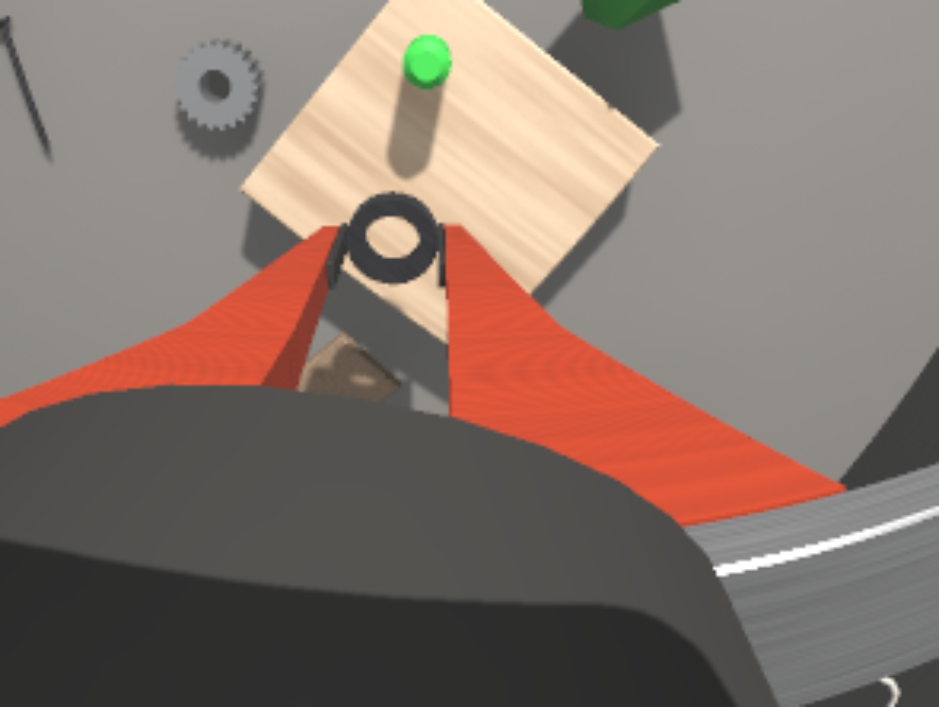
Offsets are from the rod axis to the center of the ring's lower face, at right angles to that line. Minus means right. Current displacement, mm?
6.7 mm
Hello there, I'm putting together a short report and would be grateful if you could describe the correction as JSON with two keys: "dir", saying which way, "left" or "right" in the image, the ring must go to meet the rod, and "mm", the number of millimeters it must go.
{"dir": "right", "mm": 6.7}
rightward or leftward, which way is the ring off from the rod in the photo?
leftward
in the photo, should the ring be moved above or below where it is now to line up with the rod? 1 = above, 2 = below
1
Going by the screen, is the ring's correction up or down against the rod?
The correction is up on the screen.
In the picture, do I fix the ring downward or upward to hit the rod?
Fix it upward in the picture.
